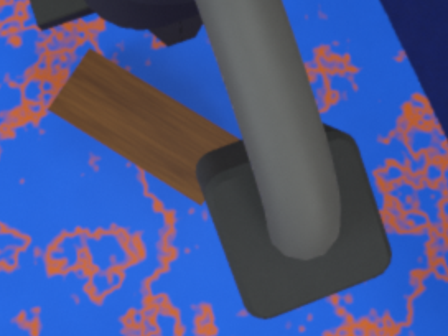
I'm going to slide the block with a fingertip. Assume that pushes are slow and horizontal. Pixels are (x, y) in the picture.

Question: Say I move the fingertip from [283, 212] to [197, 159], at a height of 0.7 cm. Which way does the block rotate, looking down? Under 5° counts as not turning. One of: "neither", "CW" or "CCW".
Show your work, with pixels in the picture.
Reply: In the picture, it goes mostly left.
The center of mass is at [145, 127].
The push's line passes through the center of mass.
Pushing left, through the center of mass, slides it with almost no turn.
Answer: neither
